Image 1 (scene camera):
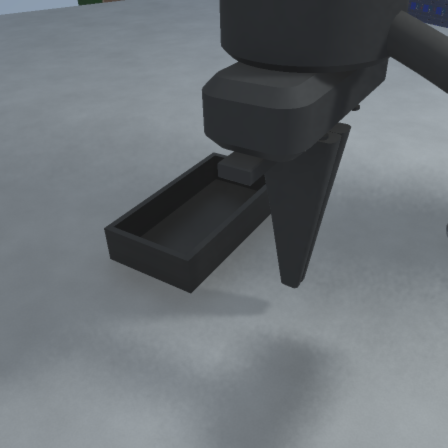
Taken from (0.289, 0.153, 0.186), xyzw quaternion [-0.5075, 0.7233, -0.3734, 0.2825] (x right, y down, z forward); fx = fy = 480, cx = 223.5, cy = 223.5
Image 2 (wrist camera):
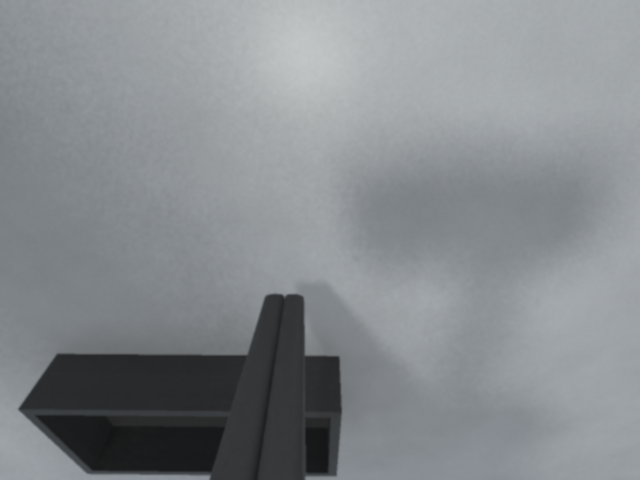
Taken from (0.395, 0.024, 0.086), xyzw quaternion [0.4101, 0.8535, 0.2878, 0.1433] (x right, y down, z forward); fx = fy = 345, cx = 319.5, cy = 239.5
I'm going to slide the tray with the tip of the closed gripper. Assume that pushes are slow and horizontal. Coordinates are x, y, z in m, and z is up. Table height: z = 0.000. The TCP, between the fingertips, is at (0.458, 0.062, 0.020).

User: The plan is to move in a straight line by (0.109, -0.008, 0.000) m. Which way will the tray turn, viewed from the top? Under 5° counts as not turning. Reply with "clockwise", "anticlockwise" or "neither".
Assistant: anticlockwise
